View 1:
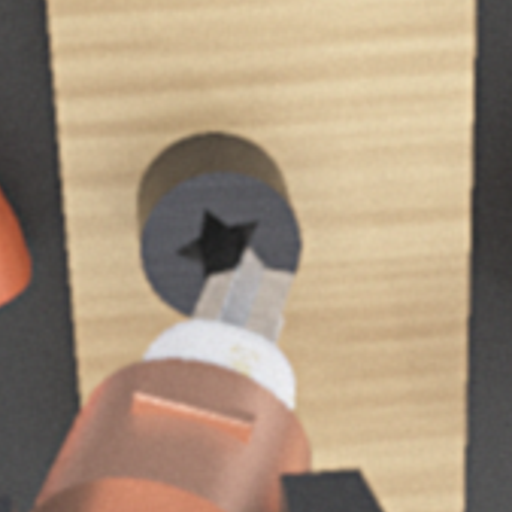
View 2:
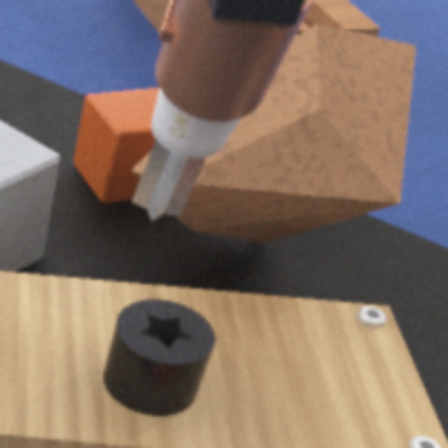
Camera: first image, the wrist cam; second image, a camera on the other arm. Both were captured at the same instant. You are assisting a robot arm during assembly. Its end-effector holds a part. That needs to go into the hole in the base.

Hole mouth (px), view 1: (221,249)
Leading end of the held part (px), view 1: (253,287)
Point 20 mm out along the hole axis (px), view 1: (237,328)
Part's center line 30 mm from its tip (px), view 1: (188,464)
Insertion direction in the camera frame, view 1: [-0.10, -0.38, 0.92]
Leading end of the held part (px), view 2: (157,203)
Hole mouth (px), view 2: (165,330)
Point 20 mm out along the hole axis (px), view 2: (192,241)
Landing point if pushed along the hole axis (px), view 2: (125,322)
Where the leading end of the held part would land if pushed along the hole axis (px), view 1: (230,187)

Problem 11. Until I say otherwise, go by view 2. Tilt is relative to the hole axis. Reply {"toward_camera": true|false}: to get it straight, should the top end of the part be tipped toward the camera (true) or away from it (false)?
{"toward_camera": false}

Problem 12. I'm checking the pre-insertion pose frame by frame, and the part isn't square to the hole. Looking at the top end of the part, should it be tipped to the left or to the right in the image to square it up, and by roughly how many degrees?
To the left, about 6.2°

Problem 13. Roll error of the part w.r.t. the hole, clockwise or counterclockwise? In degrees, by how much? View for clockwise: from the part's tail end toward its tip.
Clockwise, 13.2 degrees

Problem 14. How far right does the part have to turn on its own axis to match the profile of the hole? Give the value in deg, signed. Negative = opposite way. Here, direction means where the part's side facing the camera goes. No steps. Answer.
13.2

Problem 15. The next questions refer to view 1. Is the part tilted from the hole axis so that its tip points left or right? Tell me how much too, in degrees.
Right, 15.7 degrees

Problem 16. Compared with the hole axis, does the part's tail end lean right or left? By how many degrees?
Left, 15.7 degrees
